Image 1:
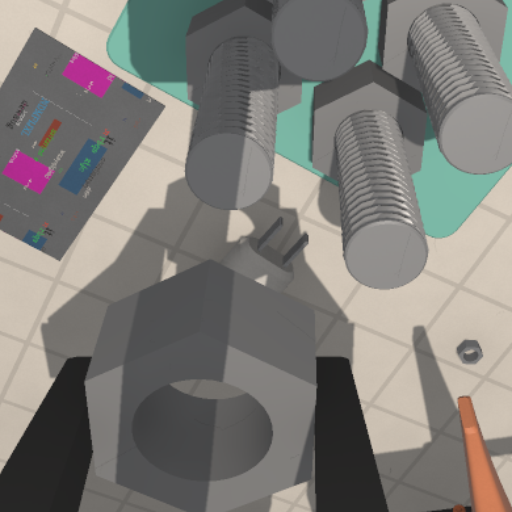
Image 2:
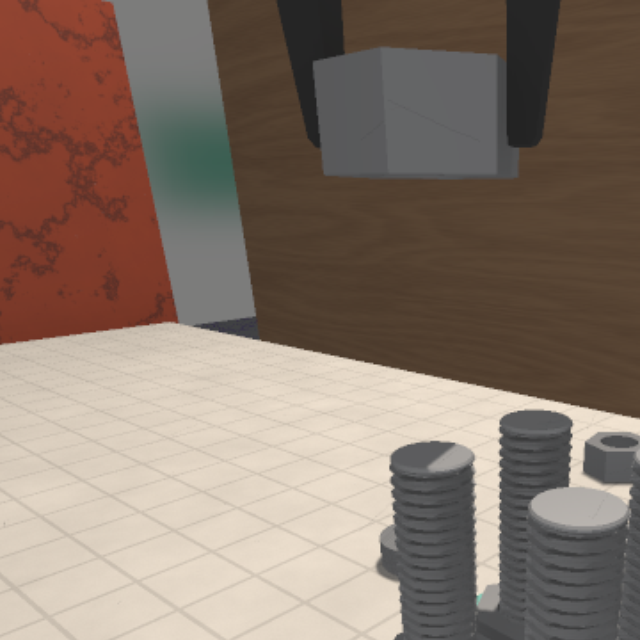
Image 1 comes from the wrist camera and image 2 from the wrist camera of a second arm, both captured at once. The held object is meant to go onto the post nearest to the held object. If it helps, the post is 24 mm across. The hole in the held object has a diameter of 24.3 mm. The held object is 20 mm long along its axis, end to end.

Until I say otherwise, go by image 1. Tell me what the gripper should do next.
Move the held object 2.2 mm to the left and 1.7 mm toward the viewer. Then guide it straight on.
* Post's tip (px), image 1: (228, 173)
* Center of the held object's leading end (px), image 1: (212, 352)
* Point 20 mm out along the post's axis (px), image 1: (222, 214)
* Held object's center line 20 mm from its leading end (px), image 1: (202, 430)
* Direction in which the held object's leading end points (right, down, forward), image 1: [0.00, -0.49, 0.87]
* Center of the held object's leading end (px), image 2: (424, 176)
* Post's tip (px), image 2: (432, 454)
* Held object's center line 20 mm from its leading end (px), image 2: (420, 69)
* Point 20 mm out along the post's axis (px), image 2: (428, 381)
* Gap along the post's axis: 66.8 mm
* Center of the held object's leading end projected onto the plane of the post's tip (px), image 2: (436, 457)
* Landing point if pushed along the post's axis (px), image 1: (236, 180)
